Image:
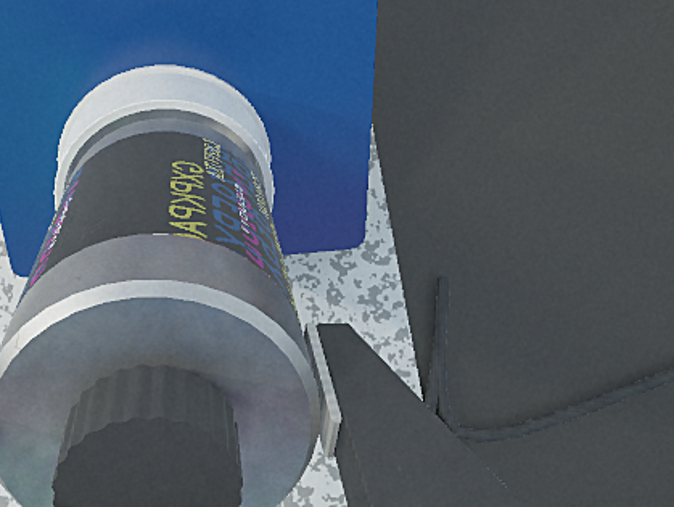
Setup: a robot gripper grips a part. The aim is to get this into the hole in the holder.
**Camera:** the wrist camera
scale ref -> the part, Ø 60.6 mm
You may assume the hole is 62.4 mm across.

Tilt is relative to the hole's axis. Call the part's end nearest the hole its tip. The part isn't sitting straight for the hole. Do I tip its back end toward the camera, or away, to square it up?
Away
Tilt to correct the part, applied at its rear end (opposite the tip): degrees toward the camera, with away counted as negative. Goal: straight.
-7°
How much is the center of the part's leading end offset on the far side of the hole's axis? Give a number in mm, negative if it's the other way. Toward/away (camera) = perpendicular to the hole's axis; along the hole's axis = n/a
0.3
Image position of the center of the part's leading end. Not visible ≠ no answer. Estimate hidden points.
(166, 211)
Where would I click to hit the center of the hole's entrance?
(165, 200)
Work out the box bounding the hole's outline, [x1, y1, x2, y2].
[63, 108, 264, 280]
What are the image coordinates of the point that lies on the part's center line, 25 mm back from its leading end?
(163, 252)
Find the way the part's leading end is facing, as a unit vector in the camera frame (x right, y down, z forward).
[-0.05, -0.32, 0.95]
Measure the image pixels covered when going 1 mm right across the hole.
3.2
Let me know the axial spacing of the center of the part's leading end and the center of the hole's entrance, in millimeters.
5.7 mm
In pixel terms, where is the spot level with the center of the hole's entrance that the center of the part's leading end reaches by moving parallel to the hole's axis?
(166, 201)
